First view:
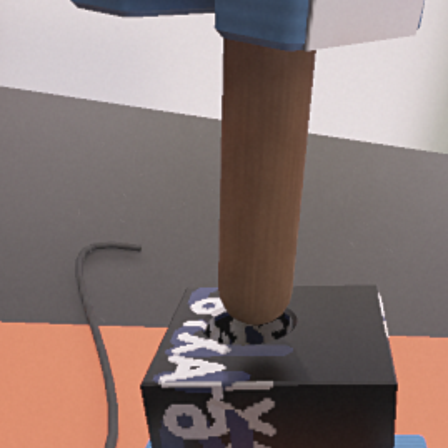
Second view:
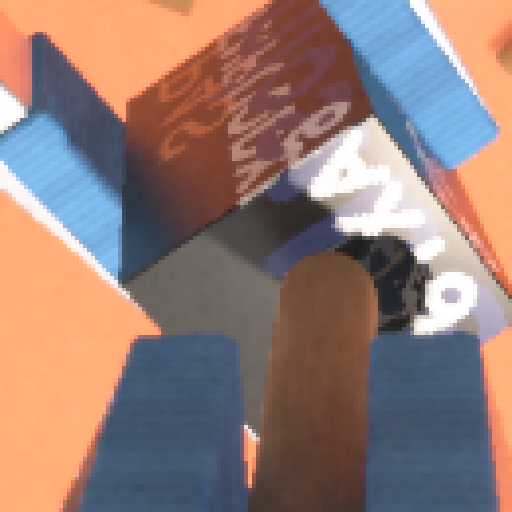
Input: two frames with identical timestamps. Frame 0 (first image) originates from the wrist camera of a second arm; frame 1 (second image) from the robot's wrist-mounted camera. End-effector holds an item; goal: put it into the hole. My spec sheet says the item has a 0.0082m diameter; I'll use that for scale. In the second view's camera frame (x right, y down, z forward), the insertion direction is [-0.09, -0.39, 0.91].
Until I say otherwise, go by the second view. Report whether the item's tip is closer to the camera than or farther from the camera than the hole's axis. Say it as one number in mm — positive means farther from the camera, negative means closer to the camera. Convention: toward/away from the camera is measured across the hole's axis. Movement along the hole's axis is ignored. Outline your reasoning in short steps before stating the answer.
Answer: The second view: tip at (329, 278), hole at (367, 293)
The first view: tip at (253, 318), hole at (249, 322)
Let g be the gap along the axis, d the offset away from the second view's camera, and s the offset to the right in the second view
s ≈ -2.8 mm
In the second view it looks -2.1 mm out along the axis: 0.5 g + 0.87 d + 0.02 s = -2.1
In the first view it looks 0.3 mm out along the axis: 0.89 g + 0.39 d + 0.22 s = 0.3
Solving: g = 2.8 mm, d = -3.9 mm
Answer: -3.9
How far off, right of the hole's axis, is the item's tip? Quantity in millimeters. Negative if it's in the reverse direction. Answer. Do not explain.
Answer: -2.8
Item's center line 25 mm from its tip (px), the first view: (267, 82)
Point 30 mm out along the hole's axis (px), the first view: (227, 48)
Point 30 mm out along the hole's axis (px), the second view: (427, 504)
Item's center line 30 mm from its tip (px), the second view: (312, 496)
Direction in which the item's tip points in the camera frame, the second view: [0.06, -0.40, 0.91]
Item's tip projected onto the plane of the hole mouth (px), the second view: (326, 263)
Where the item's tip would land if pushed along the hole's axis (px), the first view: (255, 339)
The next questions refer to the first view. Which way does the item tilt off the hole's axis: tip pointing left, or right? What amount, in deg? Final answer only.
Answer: Left, 7 deg
